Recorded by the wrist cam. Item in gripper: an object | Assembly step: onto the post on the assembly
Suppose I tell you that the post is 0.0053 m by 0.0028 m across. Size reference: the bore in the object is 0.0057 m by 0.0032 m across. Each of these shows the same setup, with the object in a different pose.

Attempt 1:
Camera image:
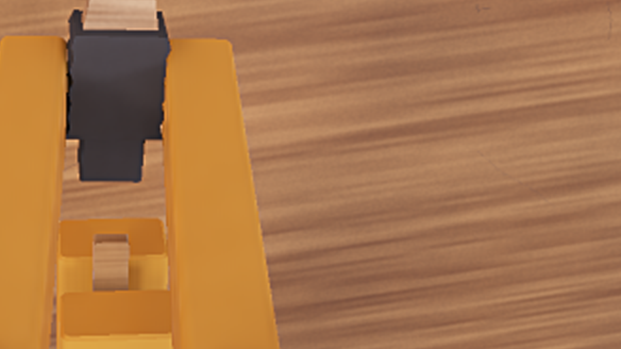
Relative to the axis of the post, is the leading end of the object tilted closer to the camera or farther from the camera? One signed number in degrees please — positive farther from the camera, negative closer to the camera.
0

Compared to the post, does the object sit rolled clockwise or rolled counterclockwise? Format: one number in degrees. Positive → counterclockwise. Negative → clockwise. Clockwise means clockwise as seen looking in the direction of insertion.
1

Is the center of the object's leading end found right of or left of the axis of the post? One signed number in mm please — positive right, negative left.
-1

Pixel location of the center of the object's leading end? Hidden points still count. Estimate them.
x=109, y=169

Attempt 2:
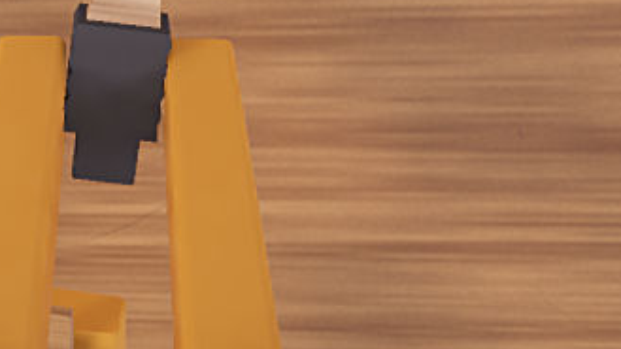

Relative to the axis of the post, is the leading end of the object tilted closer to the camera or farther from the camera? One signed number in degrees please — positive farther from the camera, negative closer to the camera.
-4

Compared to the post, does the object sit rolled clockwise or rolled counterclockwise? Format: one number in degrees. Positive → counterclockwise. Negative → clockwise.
10

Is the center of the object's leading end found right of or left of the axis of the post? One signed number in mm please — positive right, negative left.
7

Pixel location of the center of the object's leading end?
x=102, y=171
